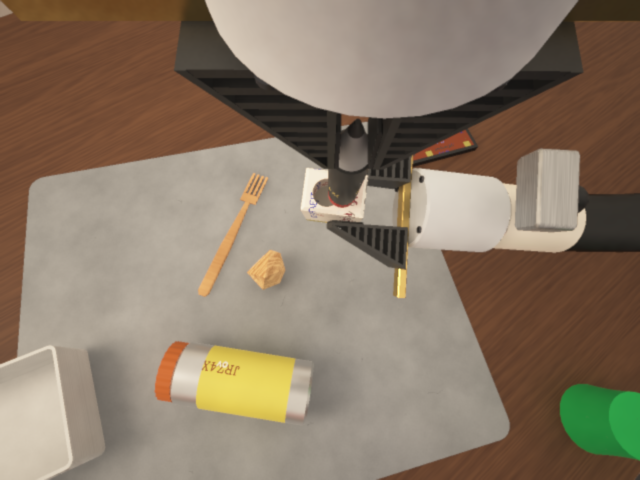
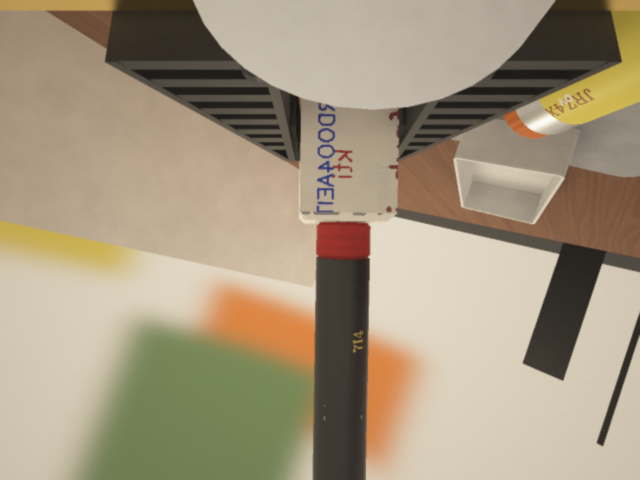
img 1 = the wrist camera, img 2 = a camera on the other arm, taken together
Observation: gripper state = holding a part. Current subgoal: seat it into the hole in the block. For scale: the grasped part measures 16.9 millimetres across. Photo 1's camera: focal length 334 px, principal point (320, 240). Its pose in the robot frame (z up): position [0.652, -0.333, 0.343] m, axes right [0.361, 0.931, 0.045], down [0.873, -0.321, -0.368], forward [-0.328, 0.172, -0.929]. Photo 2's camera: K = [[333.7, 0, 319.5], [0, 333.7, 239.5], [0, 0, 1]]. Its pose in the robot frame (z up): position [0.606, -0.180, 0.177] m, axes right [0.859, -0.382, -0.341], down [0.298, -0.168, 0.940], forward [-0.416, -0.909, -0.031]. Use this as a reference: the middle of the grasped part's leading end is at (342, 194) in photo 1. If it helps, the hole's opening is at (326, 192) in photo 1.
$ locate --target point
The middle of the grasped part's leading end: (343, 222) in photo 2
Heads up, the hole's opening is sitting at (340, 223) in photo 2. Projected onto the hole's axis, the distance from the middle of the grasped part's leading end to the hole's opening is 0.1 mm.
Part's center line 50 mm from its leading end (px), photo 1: (346, 173)
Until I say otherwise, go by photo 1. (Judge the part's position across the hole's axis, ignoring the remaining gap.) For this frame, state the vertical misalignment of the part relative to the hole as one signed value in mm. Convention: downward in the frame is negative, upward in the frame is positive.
-1.0 mm
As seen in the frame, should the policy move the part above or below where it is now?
Above
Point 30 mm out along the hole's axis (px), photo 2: (338, 310)
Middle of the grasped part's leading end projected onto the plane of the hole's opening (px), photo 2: (343, 222)
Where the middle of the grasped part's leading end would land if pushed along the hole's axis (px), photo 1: (342, 194)
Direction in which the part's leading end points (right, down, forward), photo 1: [0.03, 0.05, 1.00]
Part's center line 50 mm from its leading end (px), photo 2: (340, 381)
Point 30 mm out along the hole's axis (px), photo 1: (326, 181)
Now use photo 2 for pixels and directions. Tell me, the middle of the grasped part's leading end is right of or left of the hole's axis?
Right
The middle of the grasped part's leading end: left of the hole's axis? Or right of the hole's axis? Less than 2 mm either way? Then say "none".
none
